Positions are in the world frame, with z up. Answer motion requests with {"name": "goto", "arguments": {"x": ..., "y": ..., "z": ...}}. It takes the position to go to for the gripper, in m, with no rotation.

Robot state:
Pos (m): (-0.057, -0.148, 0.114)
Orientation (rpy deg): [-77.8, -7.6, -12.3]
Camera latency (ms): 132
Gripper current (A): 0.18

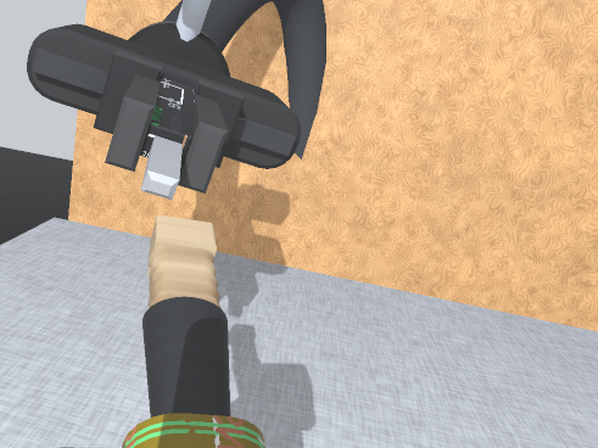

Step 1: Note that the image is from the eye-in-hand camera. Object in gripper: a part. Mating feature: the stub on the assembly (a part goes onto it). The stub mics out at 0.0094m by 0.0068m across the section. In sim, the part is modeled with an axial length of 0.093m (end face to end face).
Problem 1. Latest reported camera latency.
132 ms
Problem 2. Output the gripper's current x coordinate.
-0.057 m
